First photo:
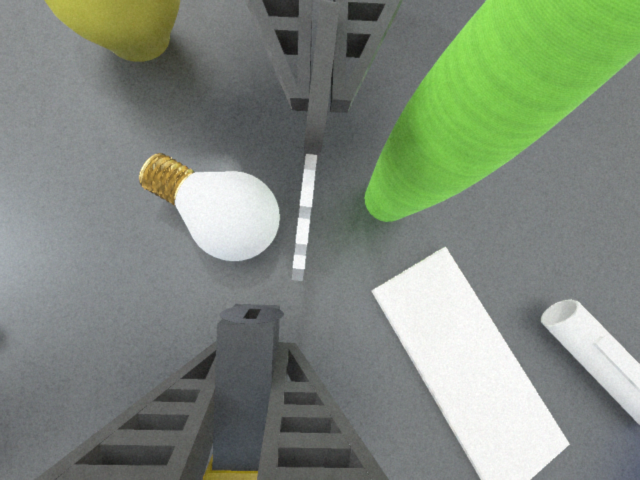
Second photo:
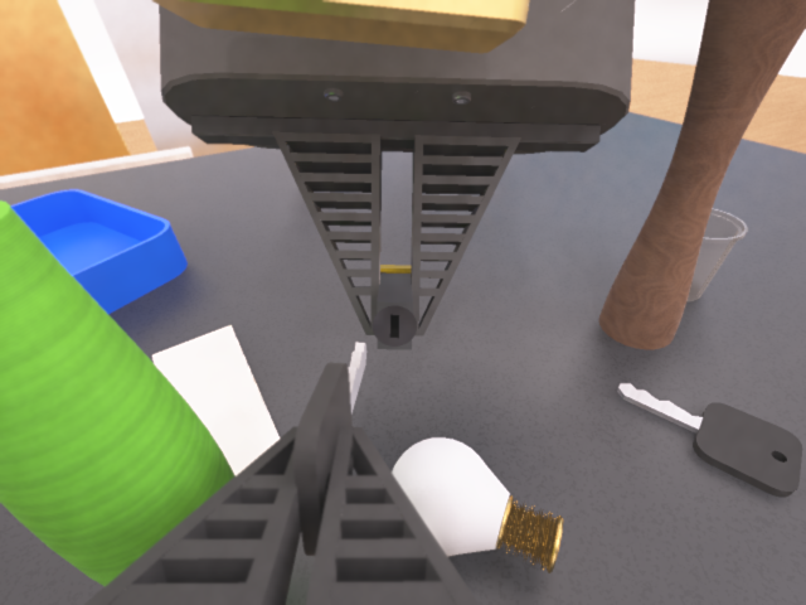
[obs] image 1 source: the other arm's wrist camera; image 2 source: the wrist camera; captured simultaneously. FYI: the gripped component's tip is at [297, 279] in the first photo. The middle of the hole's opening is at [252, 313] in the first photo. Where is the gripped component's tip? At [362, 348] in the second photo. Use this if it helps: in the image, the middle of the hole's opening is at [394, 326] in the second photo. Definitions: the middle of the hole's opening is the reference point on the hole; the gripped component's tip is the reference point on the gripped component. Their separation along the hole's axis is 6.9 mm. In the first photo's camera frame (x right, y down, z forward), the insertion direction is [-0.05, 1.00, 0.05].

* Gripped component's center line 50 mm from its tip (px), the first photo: [323, 50]
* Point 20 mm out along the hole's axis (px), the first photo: [256, 218]
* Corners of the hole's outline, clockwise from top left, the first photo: [249, 308], [261, 309], [256, 319], [242, 318]
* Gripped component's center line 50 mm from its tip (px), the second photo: [315, 492]
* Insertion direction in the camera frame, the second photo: [-0.01, -0.36, 0.93]
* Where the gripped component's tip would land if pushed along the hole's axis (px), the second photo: [364, 337]
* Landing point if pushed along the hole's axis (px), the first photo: [295, 310]
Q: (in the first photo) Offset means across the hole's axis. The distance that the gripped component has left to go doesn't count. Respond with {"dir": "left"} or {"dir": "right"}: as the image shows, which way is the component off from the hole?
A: {"dir": "right"}
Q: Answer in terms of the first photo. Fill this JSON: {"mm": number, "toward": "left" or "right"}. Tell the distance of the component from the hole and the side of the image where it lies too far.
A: {"mm": 9, "toward": "right"}
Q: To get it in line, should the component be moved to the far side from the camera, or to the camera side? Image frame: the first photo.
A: To the camera side, 3 mm.
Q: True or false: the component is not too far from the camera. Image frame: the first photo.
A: False
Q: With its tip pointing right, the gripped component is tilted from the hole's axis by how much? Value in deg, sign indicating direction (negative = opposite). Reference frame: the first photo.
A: -4
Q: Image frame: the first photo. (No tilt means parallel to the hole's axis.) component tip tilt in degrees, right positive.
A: -4
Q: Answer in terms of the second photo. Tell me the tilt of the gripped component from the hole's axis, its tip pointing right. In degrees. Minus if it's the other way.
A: 4
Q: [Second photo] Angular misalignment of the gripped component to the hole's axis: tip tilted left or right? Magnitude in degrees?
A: Right, 4 deg
